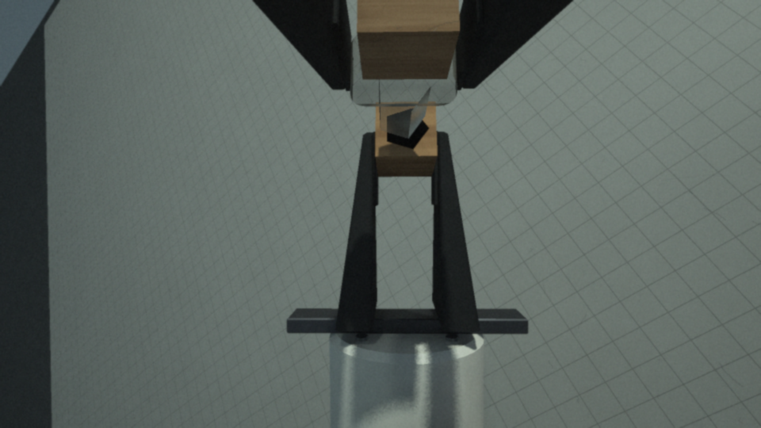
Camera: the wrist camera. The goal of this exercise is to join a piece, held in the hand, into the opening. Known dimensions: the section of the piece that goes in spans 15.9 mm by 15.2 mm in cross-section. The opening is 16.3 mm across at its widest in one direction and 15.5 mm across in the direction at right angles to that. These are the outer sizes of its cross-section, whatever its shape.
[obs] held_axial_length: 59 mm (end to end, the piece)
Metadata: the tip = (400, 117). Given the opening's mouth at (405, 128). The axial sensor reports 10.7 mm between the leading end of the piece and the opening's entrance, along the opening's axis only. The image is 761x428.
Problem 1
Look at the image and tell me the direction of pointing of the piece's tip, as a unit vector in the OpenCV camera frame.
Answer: [0.02, 0.20, 0.98]
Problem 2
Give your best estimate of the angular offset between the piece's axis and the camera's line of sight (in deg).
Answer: 24
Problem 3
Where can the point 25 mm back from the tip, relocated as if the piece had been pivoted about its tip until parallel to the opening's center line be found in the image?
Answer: (401, 77)
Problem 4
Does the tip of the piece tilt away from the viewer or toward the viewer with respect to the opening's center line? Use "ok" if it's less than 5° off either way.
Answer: ok
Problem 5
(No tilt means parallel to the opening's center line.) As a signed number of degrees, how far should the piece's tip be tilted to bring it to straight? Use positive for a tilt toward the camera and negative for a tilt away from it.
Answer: +2°
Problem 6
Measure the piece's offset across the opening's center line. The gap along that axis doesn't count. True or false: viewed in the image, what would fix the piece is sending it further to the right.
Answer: True
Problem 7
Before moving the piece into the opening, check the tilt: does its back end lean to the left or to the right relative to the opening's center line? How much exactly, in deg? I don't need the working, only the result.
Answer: 1° right
